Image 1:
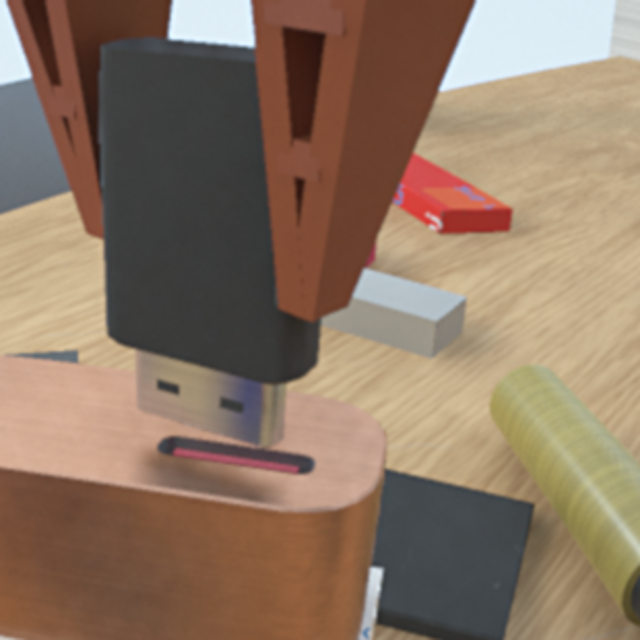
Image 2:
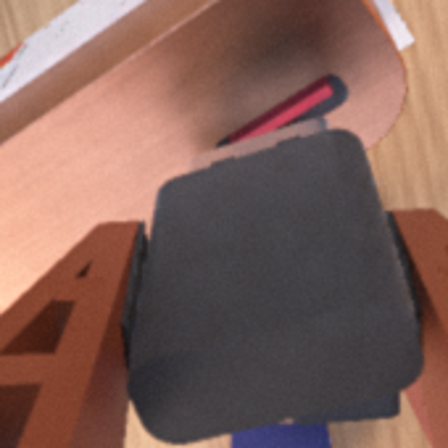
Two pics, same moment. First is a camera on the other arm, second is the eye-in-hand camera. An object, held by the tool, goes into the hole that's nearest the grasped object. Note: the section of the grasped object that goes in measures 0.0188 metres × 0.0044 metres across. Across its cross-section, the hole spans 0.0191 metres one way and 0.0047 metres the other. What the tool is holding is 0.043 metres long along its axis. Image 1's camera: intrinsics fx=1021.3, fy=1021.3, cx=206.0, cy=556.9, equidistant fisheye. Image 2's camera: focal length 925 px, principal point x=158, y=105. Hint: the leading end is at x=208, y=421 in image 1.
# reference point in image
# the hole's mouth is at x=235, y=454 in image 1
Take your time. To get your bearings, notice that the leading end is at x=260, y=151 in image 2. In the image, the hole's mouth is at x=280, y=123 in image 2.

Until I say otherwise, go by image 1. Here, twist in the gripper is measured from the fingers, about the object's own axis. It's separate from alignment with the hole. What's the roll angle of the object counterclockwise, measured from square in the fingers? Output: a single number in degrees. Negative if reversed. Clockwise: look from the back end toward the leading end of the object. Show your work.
Across its leading end, its midline runs from x=140, y=402 to x=280, y=443
Square in the fingers, that would run from x=154, y=394 to x=267, y=452
So it's rolled about 16° counterclockwise
Final answer: 16
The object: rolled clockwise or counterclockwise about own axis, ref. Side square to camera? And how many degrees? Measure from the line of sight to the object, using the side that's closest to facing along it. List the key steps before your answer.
Across its leading end, its midline runs from x=140, y=402 to x=280, y=443
Square to the camera, that would run from x=127, y=420 to x=288, y=423
So it's rolled about 29° clockwise
Final answer: Clockwise, 29°
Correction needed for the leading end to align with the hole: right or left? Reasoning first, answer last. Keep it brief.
Leading end at x=208, y=421, hole at x=235, y=454
Gap along the axis ≈ 4.0 mm
Pushed straight in, it lands at x=207, y=451
Its miss has a component of 28.0 px left
Scale that way ≈ 8.45 px/mm
Offset = 28.0 / 8.45 = 3.3 mm
Final answer: Right
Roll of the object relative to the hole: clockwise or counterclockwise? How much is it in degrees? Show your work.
Across its leading end, its midline runs from x=140, y=402 to x=280, y=443
Matched to the hole, that would run from x=131, y=411 to x=287, y=433
So it's rolled about 15° clockwise
Final answer: Clockwise, 15°
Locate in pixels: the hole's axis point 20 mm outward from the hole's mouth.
x=241, y=297
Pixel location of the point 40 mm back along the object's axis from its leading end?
x=215, y=78
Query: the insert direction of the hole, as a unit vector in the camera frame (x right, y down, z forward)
[-0.02, 0.80, 0.60]
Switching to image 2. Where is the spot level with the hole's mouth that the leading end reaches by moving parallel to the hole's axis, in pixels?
x=259, y=138
